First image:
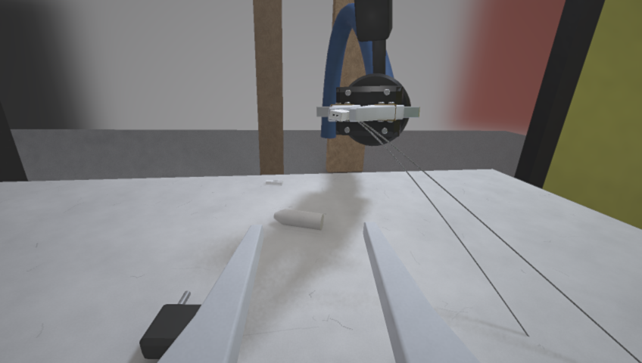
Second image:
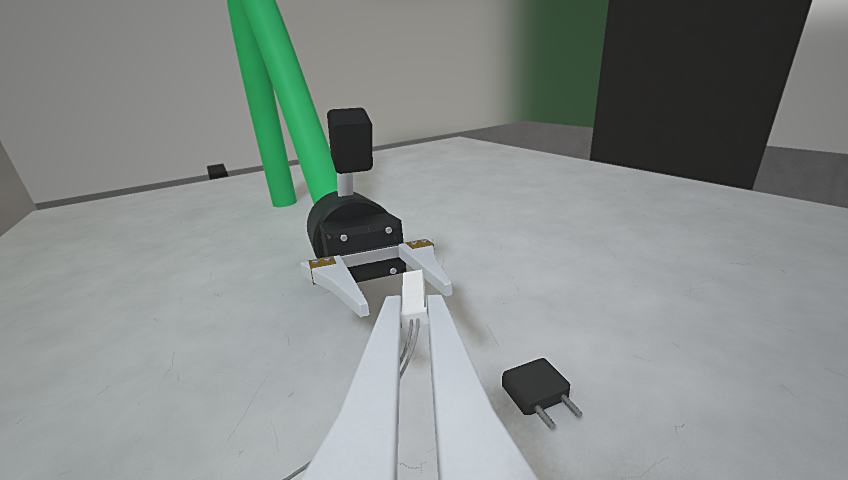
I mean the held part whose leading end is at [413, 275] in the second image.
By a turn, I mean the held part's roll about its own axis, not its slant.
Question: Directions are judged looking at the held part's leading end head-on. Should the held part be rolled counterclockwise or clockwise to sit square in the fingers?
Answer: Counterclockwise

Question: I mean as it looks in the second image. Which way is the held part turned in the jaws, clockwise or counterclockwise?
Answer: Counterclockwise

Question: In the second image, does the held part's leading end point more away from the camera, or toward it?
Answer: Away

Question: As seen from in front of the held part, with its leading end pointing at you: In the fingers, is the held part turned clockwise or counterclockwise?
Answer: Clockwise

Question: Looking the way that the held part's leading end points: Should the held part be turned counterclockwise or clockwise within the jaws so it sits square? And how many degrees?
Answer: Clockwise, 10.3°
